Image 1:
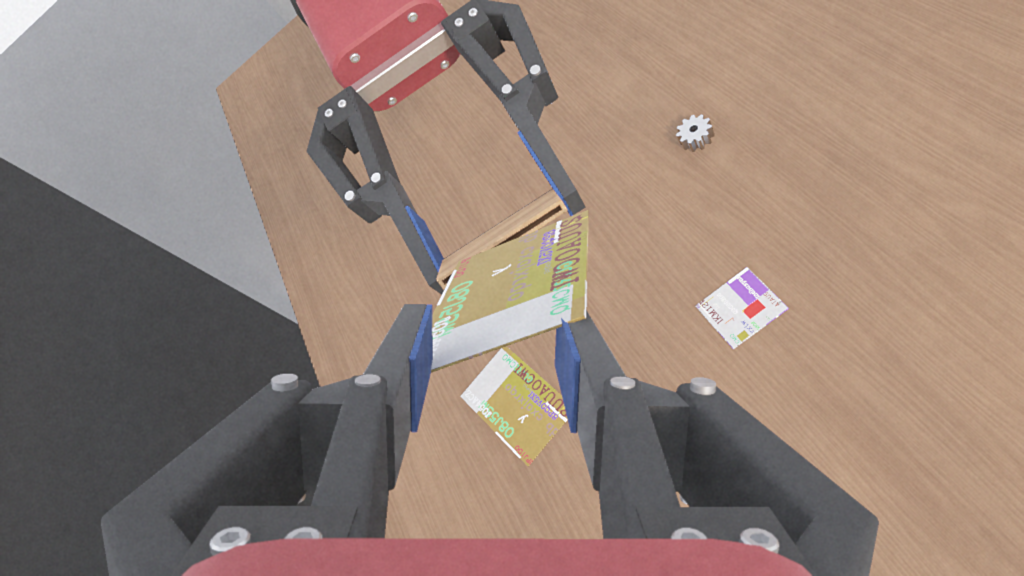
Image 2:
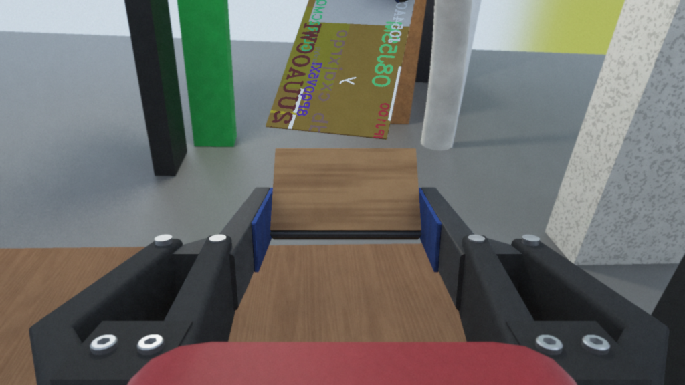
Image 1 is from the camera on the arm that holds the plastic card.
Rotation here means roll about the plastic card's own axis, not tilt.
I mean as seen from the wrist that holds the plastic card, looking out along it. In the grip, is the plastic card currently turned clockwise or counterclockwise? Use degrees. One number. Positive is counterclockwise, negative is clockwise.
+26
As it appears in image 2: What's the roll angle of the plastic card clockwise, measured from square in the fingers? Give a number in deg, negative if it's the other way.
+26
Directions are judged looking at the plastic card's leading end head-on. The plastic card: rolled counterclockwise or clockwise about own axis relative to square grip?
clockwise
